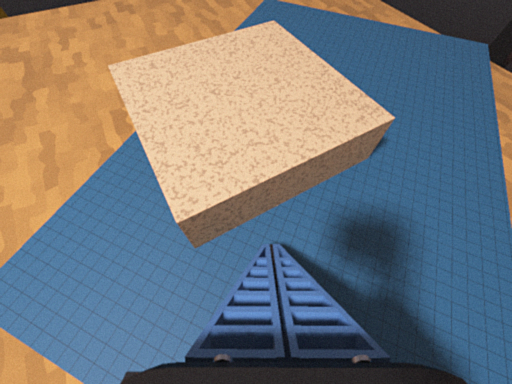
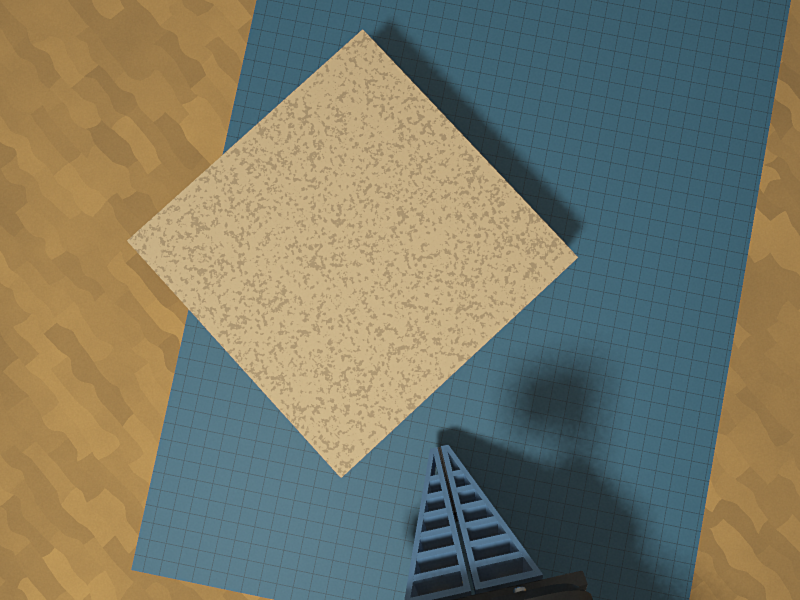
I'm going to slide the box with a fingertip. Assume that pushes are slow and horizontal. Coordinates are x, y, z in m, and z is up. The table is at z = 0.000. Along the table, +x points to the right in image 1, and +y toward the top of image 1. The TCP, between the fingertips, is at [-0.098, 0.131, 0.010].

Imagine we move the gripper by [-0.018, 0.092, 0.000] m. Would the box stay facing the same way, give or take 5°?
Yes.

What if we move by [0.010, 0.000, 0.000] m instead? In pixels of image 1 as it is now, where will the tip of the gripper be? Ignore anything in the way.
[289, 252]

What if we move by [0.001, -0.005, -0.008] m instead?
[272, 265]

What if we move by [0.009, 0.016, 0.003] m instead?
[285, 224]
